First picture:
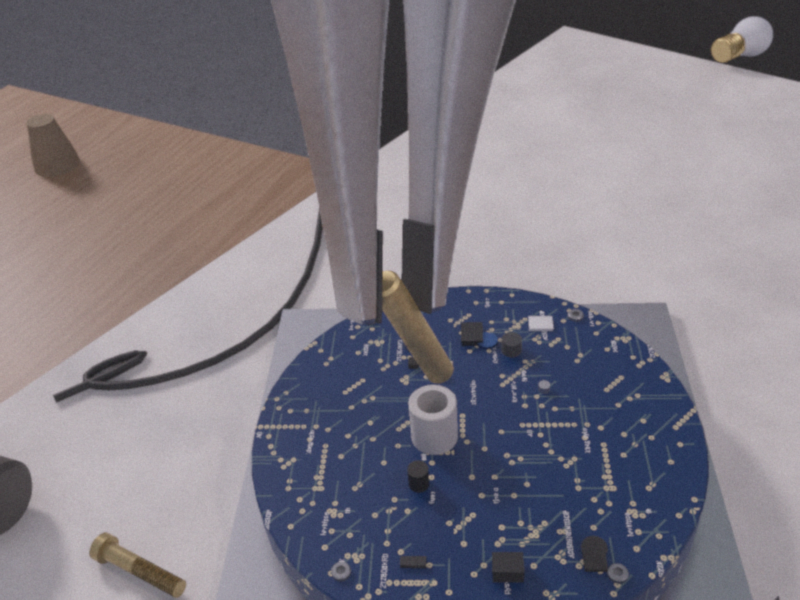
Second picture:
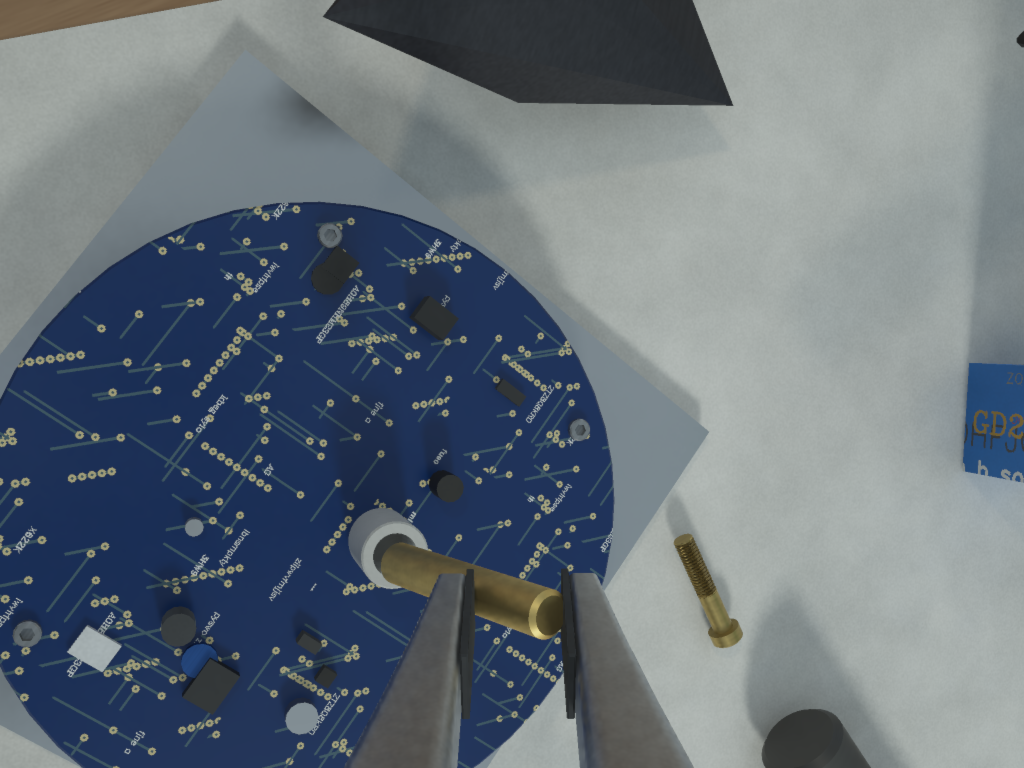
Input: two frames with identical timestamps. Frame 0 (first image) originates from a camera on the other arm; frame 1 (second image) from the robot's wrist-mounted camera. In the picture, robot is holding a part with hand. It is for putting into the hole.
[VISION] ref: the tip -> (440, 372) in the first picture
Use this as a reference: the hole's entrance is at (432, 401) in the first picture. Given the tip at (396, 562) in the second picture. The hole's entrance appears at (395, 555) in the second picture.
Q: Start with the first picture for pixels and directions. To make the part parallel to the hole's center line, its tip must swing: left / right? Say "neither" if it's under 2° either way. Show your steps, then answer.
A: Tip at (440, 372)
30 mm back along its center line: (406, 318)
If it were straight, that would be at (437, 297)
The difference has a component of 31.4 px left
At about 3.59 px/mm, that's 31.4 / 3.59 = 8.7 mm
Its back end leans asin(8.7 / 30) = 17° that way, so its tip points right
Final answer: left

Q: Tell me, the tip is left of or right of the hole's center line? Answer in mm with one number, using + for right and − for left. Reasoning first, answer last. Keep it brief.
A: Tip at (440, 372), hole at (432, 401)
Gap along the axis ≈ 12.7 mm
Pushed straight in, it lands at (442, 401)
Its miss has a component of 9.8 px right
Scale that way ≈ 3.19 px/mm
Offset = 9.8 / 3.19 = 3.1 mm
Final answer: +3.1

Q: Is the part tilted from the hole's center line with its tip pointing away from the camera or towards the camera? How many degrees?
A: 12° away
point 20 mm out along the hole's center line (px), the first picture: (429, 356)
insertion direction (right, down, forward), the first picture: [0.07, 0.76, 0.65]
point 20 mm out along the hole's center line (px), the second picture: (416, 578)
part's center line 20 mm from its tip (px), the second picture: (453, 582)
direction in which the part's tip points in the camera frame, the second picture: [-0.64, -0.05, 0.77]
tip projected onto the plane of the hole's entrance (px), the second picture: (383, 548)

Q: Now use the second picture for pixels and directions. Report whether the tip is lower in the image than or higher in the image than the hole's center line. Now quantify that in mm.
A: 1.7 mm higher
